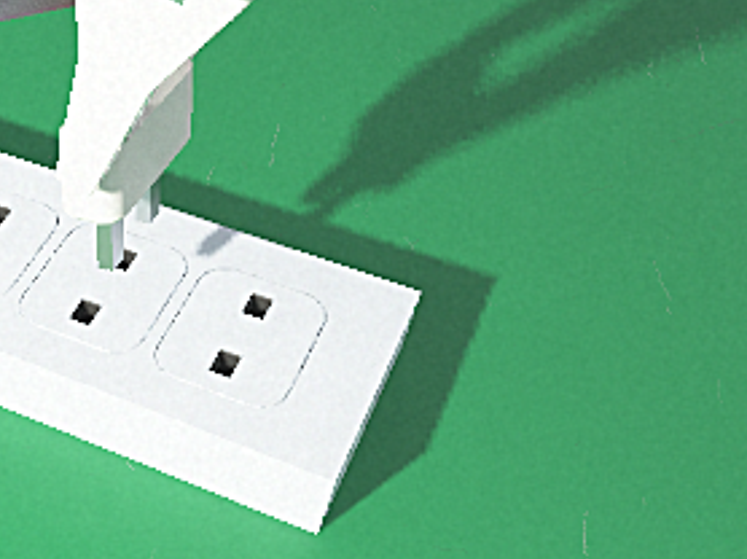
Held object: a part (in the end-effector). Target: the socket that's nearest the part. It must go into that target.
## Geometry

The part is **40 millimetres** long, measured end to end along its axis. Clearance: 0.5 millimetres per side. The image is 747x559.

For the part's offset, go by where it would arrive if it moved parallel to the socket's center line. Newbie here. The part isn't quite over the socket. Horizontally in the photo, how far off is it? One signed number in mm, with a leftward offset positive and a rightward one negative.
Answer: -5.4 mm
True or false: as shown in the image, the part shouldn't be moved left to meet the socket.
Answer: False
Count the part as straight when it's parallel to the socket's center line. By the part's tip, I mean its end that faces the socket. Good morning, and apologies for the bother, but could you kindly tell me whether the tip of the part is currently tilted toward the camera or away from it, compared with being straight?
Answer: Toward
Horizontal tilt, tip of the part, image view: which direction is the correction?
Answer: Left
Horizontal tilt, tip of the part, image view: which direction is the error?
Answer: Right
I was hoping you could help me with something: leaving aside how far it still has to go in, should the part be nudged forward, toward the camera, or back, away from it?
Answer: back
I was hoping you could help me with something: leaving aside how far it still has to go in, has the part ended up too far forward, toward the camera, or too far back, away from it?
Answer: forward
